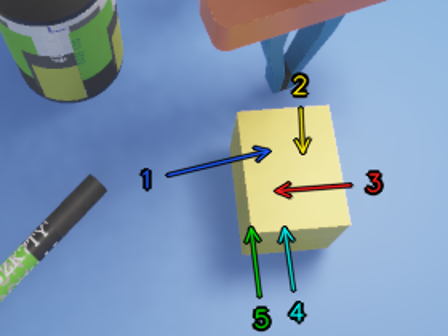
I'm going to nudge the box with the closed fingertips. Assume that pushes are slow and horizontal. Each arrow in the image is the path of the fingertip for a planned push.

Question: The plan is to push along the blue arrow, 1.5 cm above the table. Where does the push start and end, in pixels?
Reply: From (167, 175) to (268, 151)

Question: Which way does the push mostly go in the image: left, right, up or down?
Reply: right

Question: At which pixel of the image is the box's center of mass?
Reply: (284, 182)

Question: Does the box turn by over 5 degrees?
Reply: Yes
